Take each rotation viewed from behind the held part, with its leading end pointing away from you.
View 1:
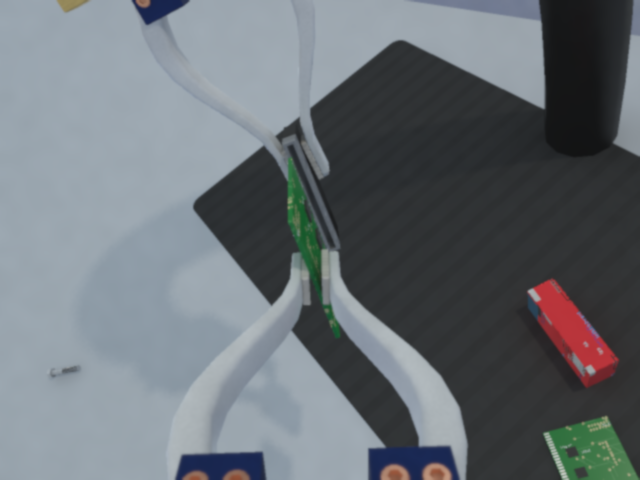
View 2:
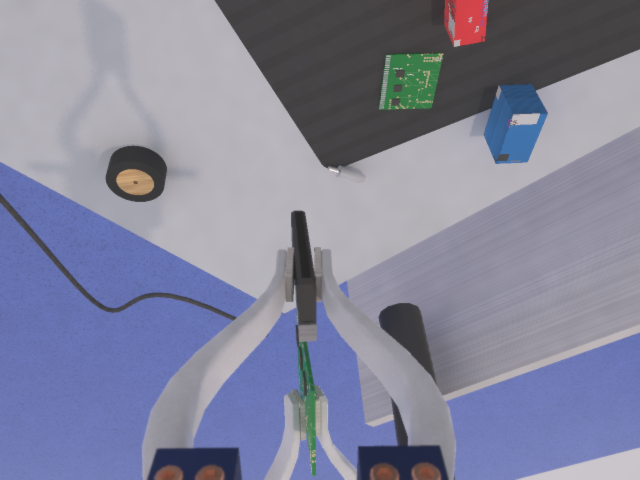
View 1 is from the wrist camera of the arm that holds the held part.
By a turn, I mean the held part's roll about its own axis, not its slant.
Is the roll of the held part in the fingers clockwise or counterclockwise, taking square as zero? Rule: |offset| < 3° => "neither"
counterclockwise
